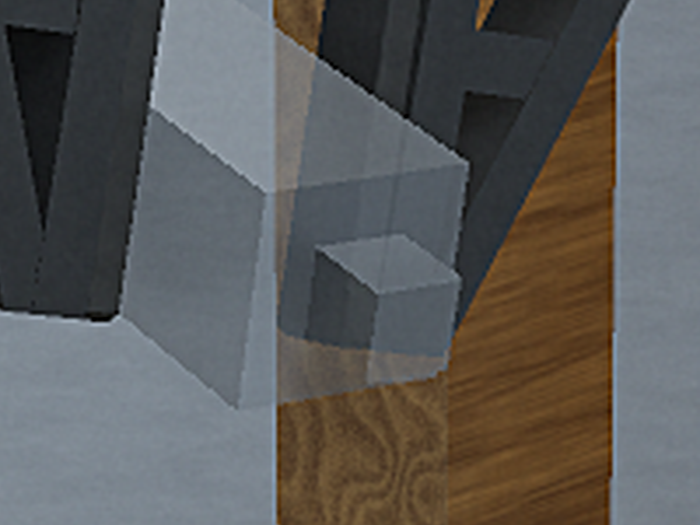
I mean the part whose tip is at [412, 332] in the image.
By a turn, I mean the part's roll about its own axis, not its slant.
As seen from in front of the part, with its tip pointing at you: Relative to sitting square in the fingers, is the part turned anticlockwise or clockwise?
Anticlockwise
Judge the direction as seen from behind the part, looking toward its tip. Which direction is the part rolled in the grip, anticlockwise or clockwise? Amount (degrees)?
Clockwise, 14°
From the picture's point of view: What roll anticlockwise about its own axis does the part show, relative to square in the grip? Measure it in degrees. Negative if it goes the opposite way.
14
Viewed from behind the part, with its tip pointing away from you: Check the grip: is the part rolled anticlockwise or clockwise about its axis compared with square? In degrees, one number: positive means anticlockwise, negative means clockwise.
-14
